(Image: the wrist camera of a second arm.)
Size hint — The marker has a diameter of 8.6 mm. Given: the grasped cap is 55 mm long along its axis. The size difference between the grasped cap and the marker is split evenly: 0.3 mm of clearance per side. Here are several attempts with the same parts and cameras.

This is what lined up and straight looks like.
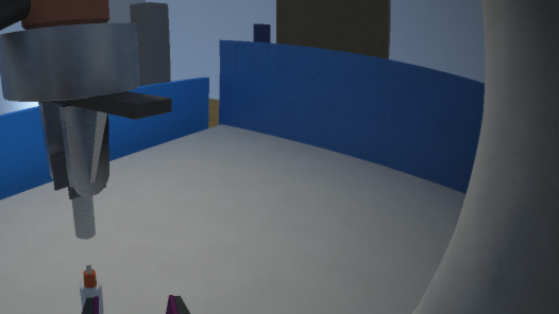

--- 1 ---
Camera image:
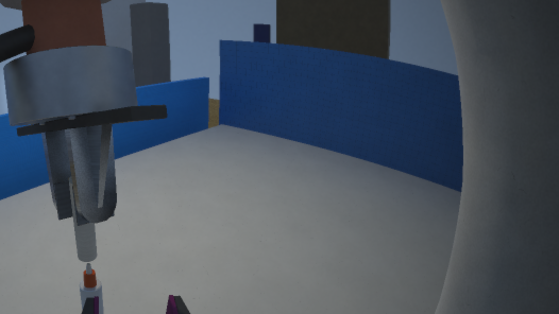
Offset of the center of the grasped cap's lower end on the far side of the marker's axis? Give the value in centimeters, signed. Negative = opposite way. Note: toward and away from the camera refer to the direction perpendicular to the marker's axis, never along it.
-0.01
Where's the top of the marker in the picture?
[88, 264]
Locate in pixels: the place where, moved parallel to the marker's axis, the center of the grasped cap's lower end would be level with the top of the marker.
[88, 264]

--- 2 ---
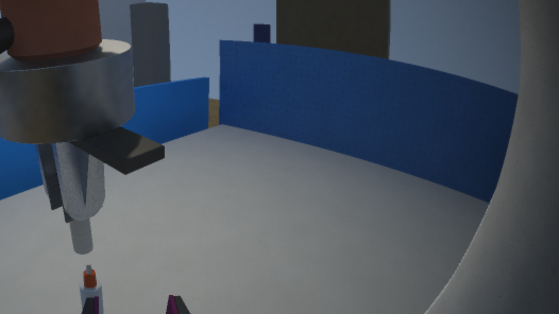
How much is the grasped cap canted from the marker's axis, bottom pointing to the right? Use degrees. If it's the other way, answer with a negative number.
2
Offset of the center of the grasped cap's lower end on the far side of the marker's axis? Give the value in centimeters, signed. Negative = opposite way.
0.07
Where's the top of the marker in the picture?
[88, 264]
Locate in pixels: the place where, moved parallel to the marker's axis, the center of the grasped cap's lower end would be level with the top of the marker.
[85, 263]

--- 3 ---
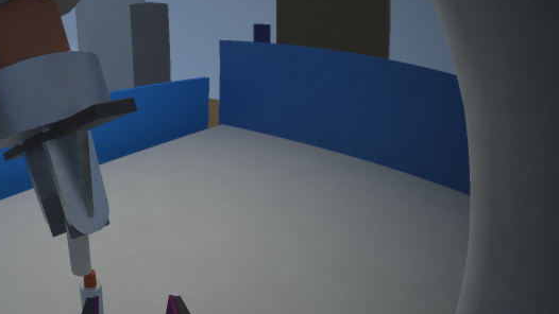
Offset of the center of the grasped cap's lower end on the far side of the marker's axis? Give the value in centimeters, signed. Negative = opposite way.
-0.90
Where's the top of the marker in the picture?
[88, 264]
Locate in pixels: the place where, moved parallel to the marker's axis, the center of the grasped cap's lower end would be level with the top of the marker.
[81, 273]

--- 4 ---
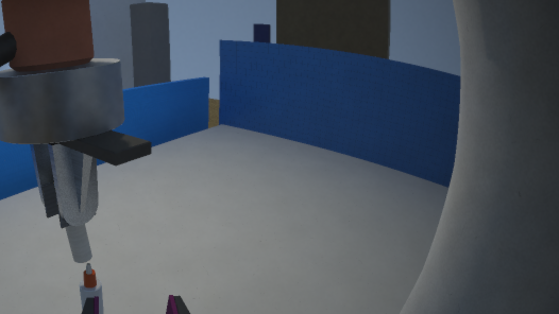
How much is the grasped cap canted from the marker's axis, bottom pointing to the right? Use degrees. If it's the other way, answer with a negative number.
7
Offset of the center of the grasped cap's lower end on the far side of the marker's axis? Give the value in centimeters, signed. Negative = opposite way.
0.30
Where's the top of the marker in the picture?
[88, 264]
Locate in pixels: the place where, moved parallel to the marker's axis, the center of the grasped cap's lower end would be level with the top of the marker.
[83, 262]

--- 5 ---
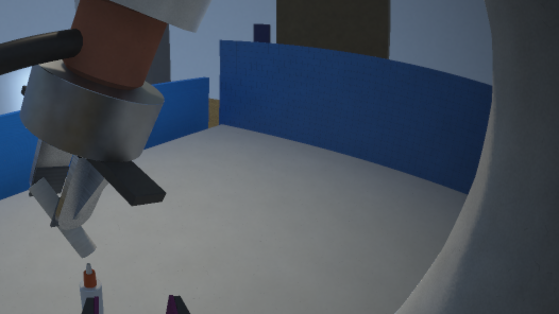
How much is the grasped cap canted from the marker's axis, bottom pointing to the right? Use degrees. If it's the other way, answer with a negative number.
31
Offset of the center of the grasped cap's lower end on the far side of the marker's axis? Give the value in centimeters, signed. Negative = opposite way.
0.34
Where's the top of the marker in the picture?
[88, 264]
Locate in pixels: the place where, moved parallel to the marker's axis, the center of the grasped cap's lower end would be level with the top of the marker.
[89, 261]

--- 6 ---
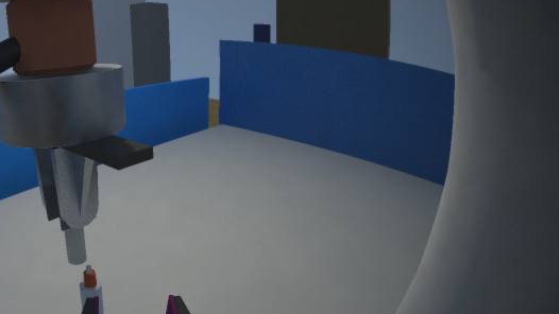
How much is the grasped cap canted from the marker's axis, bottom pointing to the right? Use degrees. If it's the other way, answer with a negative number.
0
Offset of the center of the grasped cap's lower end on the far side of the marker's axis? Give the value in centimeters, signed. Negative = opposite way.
0.60
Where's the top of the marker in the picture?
[88, 264]
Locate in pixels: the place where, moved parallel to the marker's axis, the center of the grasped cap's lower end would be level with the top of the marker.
[77, 260]

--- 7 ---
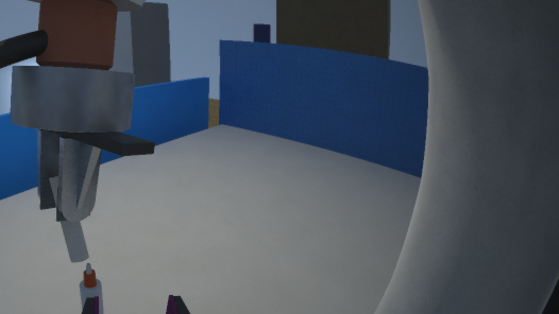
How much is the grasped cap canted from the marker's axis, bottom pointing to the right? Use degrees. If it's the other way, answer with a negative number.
8
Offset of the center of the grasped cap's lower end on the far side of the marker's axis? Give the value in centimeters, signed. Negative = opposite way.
0.33
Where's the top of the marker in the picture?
[88, 264]
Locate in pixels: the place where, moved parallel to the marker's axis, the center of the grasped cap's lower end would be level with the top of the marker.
[80, 262]
